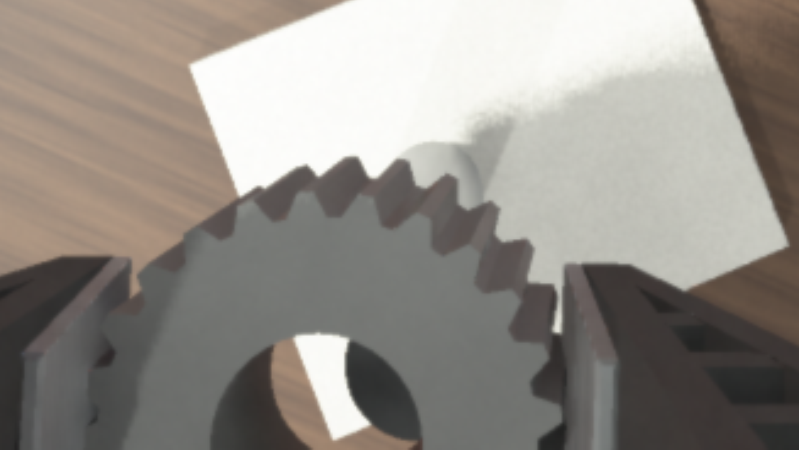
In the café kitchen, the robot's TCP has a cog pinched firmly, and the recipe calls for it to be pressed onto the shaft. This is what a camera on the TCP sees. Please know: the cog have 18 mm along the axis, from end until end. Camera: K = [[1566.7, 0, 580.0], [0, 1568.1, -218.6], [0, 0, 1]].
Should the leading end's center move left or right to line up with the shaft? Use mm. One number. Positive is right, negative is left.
4.5

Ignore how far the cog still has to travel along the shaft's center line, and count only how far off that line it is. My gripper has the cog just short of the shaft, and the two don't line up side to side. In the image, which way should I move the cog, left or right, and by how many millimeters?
Right, 4.5 mm

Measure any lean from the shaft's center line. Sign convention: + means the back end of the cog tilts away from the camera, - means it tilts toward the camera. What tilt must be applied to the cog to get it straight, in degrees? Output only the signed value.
+2

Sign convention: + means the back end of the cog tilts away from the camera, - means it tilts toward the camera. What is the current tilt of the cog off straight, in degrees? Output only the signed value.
-2

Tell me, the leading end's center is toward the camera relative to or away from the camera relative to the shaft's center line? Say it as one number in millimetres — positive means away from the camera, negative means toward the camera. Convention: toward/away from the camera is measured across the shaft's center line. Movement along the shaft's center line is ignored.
-0.4
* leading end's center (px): (361, 369)
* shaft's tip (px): (421, 363)
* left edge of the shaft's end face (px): (344, 355)
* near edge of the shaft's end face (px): (431, 285)
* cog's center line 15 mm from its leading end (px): (325, 429)
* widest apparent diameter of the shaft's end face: 158 px
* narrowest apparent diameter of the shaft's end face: 152 px
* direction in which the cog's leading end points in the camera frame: [0.02, 0.11, 0.99]
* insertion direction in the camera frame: [-0.08, 0.06, 0.99]
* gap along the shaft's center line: 4.3 mm
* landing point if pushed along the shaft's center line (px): (364, 352)
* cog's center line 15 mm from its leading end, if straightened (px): (347, 440)
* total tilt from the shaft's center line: 6°
